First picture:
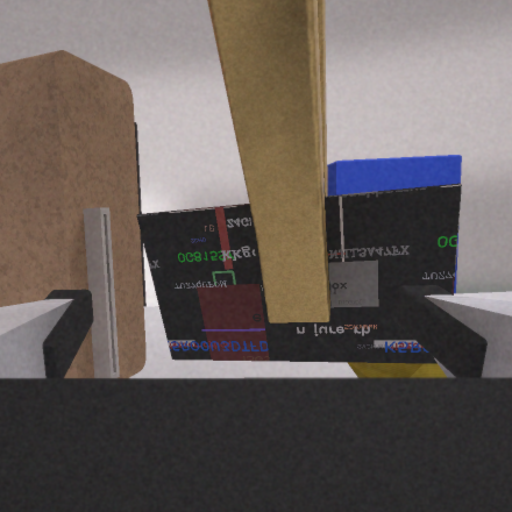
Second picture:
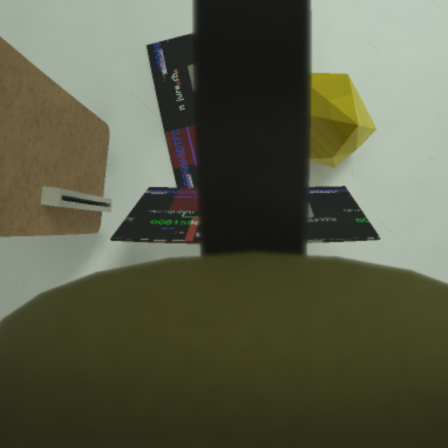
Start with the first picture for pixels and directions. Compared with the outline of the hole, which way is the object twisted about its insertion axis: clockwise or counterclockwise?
It's twisted counterclockwise.

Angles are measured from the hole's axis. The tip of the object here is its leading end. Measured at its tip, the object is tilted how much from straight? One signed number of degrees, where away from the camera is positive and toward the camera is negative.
-3.3°

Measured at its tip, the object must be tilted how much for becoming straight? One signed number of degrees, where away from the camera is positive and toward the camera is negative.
+3.3°

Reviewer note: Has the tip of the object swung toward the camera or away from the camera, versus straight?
The tip has swung 3.3° toward the camera.

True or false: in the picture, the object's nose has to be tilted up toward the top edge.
True

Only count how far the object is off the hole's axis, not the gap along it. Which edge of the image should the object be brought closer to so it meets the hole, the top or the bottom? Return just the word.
bottom

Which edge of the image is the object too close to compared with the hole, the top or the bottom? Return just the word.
top

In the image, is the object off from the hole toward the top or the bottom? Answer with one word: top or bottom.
top

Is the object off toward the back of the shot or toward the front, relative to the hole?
Toward the front

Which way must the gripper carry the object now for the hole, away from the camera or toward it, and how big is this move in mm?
Away from the camera, 1.3 mm.
